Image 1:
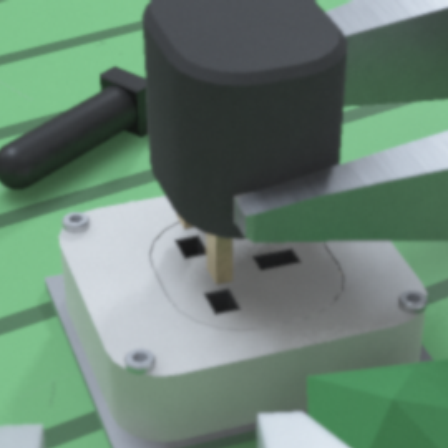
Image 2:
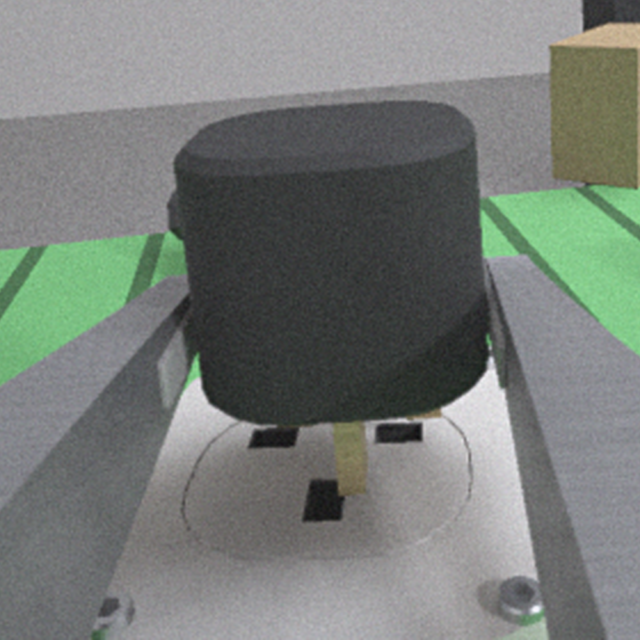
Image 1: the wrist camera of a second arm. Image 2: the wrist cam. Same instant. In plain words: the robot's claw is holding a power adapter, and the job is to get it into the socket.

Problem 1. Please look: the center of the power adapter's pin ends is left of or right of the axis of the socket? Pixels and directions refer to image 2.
right

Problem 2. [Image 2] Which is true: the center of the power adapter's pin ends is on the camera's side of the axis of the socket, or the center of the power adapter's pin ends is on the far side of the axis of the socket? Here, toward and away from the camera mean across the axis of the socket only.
camera's side

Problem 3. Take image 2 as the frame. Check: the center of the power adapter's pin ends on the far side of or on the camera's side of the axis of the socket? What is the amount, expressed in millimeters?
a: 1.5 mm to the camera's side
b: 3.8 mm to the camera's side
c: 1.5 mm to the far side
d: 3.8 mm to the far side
a

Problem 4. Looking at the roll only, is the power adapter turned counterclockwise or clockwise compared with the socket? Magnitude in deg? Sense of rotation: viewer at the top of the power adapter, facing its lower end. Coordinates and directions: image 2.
1° counterclockwise
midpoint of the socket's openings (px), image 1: (245, 265)
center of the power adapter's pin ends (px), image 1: (242, 240)
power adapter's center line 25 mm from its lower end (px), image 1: (243, 146)
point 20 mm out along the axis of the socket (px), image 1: (246, 190)
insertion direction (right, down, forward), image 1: [-0.02, 0.75, 0.67]
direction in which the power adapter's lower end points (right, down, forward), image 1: [-0.02, 0.73, 0.68]
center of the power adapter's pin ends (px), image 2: (357, 451)
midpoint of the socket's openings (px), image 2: (330, 469)
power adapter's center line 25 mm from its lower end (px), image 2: (344, 307)
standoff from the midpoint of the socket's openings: 3.6 mm
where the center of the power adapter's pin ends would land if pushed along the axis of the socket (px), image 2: (358, 471)
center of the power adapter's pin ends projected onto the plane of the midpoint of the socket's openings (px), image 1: (242, 253)
